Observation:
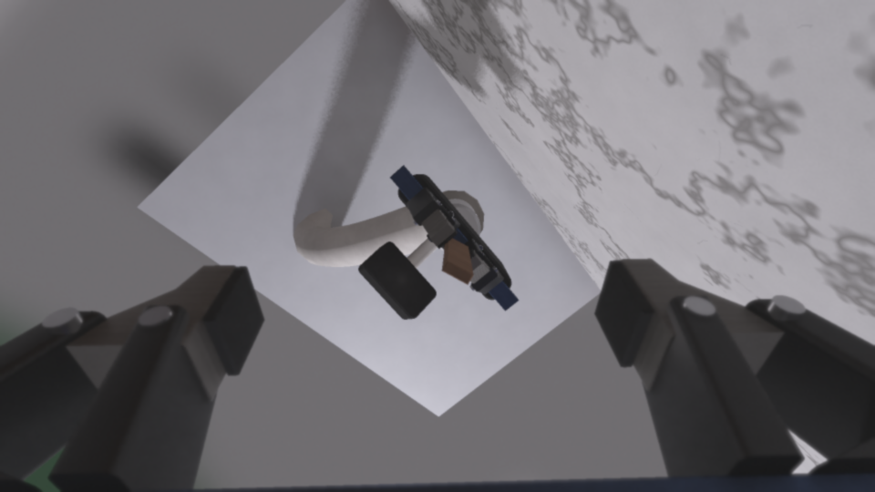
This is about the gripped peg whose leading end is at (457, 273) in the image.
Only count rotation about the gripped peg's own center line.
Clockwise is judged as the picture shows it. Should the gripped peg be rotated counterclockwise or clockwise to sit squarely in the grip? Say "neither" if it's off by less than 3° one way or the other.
Clockwise
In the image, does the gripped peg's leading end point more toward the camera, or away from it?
Toward
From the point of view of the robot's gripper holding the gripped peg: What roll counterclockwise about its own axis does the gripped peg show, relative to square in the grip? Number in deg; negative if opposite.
-21
